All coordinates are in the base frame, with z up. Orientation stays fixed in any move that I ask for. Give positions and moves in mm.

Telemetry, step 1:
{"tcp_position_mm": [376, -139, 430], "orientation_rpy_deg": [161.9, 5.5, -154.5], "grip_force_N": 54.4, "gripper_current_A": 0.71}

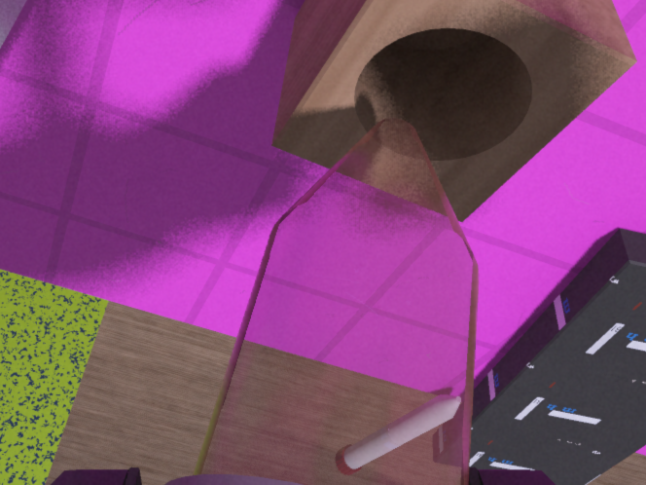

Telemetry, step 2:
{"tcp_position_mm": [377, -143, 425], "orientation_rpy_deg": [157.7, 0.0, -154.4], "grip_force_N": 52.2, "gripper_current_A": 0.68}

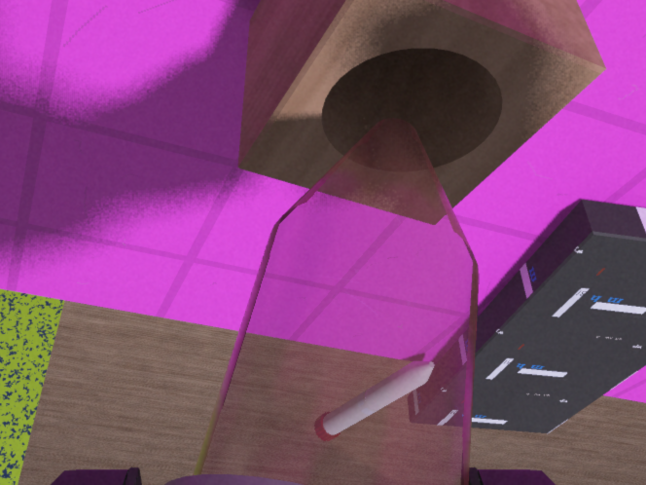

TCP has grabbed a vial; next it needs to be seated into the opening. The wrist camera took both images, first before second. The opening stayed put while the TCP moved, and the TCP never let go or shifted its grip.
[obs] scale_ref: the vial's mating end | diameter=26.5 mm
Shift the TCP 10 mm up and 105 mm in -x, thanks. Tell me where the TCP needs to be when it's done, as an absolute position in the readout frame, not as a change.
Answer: [272, -143, 435]
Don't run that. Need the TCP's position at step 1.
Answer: [376, -139, 430]
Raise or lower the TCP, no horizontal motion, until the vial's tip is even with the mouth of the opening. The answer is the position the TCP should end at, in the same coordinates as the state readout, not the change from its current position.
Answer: [377, -143, 422]
